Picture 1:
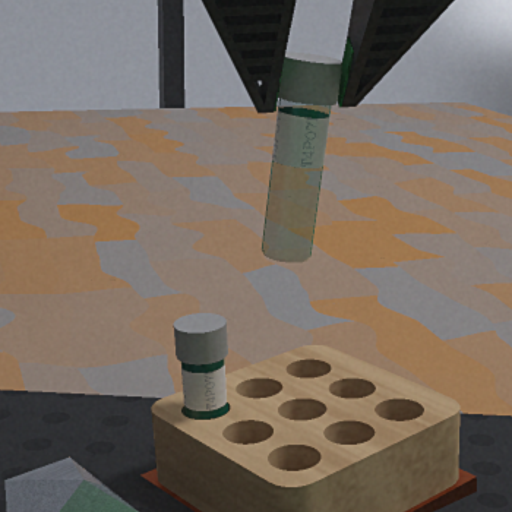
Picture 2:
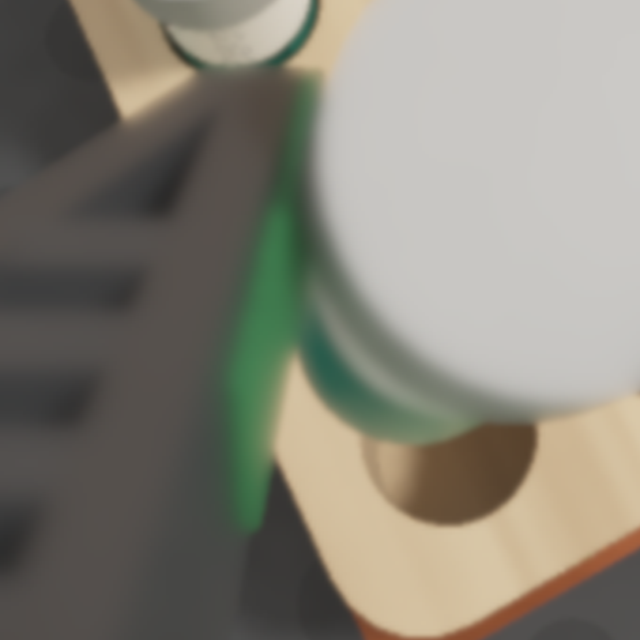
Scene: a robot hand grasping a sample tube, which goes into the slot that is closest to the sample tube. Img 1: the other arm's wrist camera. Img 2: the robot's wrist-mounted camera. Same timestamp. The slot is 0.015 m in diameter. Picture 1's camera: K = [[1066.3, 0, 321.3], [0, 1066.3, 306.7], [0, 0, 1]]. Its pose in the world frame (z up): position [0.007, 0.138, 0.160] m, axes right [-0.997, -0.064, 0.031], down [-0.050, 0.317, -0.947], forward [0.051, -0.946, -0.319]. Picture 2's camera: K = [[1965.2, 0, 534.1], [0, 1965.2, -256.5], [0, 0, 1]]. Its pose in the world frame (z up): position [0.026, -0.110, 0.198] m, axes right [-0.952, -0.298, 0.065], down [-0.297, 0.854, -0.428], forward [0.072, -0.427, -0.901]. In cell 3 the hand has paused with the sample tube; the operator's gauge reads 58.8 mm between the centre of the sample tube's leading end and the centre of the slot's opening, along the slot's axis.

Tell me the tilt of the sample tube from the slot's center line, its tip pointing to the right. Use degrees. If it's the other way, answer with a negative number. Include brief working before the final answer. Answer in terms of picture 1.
Tip at [285, 255]
50 mm back along its center line: [310, 61]
If it were straight, that would be at [278, 59]
The difference has a component of 32.0 px to the right
At about 4.12 px/mm, that's 32.0 / 4.12 = 7.8 mm
Its back end leans asin(7.8 / 50) = 9° that way, so its tip points to the left
Answer: -9
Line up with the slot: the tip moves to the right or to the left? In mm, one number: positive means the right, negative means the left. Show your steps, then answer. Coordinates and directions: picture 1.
Tip at [285, 255], slot at [294, 457]
Gap along the axis ≈ 58.8 mm
Pushed straight in, it lands at [293, 454]
Its miss has a component of 1.0 px to the left
Scale that way ≈ 3.58 px/mm
Offset = 1.0 / 3.58 = 0.3 mm
Answer: 0.3
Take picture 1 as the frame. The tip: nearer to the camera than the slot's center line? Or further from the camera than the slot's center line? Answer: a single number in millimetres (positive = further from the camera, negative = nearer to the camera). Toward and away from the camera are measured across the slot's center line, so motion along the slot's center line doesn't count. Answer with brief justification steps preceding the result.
Tip at [285, 255], slot at [294, 457]
Gap along the axis ≈ 58.8 mm
Pushed straight in, it lands at [293, 454]
Its miss has a component of 2.4 px further from the camera
Scale that way ≈ 1.77 px/mm
Offset = 2.4 / 1.77 = 1.4 mm
Answer: 1.4
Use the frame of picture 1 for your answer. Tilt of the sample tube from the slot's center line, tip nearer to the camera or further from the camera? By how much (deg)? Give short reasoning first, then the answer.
If it were straight, the sample tube would be seen about 71° from end-on
It's seen about 73° from end-on
Its back end leans 73 - 71 = 2° further from the camera, so its tip points nearer to the camera
Answer: Nearer, 2°
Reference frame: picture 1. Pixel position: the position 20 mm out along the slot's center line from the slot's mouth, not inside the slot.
[292, 392]
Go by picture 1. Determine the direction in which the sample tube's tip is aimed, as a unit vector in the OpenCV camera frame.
[-0.13, 0.93, 0.34]
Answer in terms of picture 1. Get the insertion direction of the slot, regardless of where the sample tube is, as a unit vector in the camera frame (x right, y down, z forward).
[0.02, 0.93, 0.36]
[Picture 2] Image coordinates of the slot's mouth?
[449, 430]
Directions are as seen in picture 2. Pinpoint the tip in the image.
[408, 322]
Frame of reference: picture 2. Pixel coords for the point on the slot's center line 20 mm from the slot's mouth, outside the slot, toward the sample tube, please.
[438, 409]
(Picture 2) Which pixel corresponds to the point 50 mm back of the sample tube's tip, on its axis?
[558, 152]
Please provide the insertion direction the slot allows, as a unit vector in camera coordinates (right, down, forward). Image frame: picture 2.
[0.00, 0.40, 0.92]
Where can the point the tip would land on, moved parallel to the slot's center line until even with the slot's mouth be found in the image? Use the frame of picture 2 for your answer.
[449, 412]
